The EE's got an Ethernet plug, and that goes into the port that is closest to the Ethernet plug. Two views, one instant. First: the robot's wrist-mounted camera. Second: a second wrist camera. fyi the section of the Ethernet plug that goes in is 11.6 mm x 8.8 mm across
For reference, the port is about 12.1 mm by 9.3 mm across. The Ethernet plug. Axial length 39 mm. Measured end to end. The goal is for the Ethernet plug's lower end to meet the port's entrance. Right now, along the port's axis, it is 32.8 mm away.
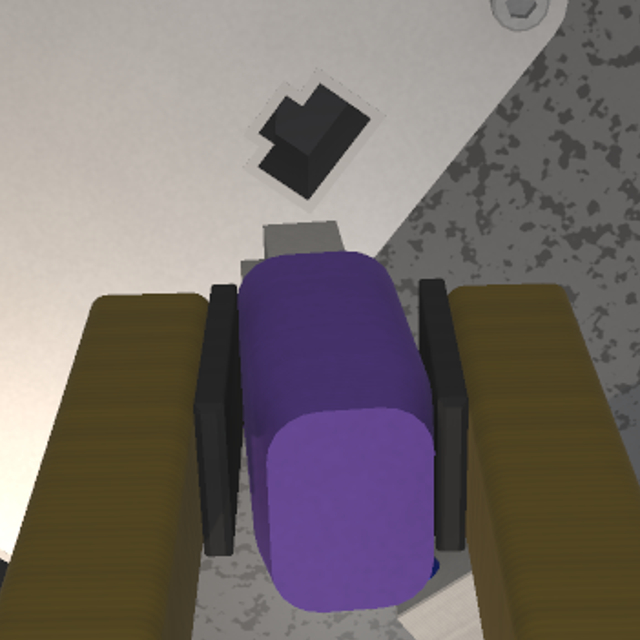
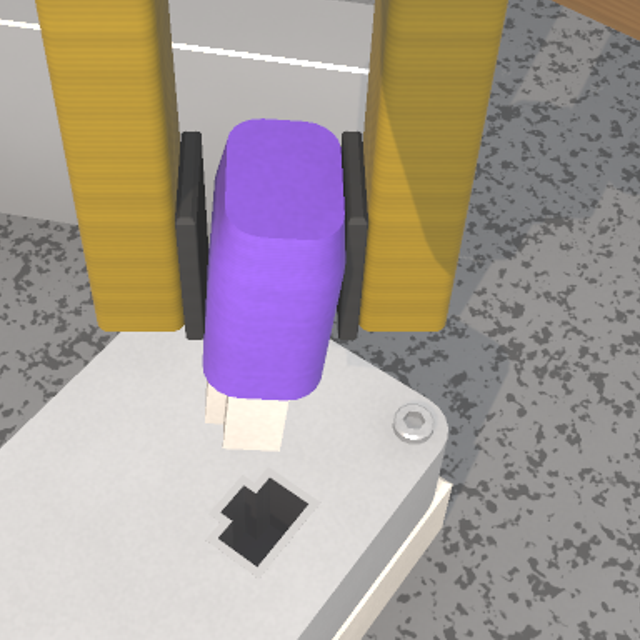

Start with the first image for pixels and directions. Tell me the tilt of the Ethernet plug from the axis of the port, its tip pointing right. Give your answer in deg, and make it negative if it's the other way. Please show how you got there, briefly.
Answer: Tip at [301, 280]
30 mm back along its center line: [336, 443]
If it were straight, that would be at [299, 454]
The difference has a component of 37.5 px right
At about 13.78 px/mm, that's 37.5 / 13.78 = 2.7 mm
Its rear end leans asin(2.7 / 30) = 5° that way, so its tip points left
Answer: -5
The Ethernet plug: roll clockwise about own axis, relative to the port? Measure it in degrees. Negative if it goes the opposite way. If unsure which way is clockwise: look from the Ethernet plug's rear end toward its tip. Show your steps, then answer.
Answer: Across its tip, its midline runs from [253, 283] to [349, 277]
Matched to the port, that would run from [262, 256] to [339, 304]
So it's rolled about 37° counterclockwise
Answer: -37
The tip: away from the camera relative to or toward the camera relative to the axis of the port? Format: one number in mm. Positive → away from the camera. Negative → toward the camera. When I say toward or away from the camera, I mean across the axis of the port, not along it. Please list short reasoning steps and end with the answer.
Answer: The first image: tip at [301, 280], port at [313, 142]
The second image: tip at [251, 408], port at [263, 521]
Let g be the gap along the axis, d the offset away from the first image's camera, and s the offset to the right in the first image
s ≈ -1.2 mm
In the first image it looks 12.6 mm out along the axis: 0.33 g + 0.94 d + 0.01 s = 12.6
In the second image it looks 13.0 mm out along the axis: 0.45 g - 0.89 d - 0.04 s = 13.0
Solving: g = 32.6 mm, d = 2.0 mm
Answer: 2.0
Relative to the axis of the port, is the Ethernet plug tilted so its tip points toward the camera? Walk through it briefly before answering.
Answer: If it were straight, the Ethernet plug would be seen about 25° from end-on
It's seen about 24° from end-on
Its rear end leans 25 - 24 = 1° toward the camera, so its tip points away from the camera
Answer: No
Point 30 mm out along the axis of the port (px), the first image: [314, 250]
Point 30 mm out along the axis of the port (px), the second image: [262, 408]
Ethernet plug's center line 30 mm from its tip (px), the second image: [275, 242]
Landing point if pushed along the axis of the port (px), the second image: [254, 533]
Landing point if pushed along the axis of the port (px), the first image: [303, 158]
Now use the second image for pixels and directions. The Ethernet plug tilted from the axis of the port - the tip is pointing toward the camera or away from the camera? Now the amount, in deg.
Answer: Toward, 1 degree
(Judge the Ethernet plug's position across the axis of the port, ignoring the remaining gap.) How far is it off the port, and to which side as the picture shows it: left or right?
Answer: 1.3 mm to the left
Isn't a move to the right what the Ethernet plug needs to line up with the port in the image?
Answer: Yes
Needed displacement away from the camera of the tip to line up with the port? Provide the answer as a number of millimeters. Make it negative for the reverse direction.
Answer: 1.8
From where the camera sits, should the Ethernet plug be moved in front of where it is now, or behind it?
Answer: behind
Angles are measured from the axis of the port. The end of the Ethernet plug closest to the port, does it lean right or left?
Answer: It leans left.
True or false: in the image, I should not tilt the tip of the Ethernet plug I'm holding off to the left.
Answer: True
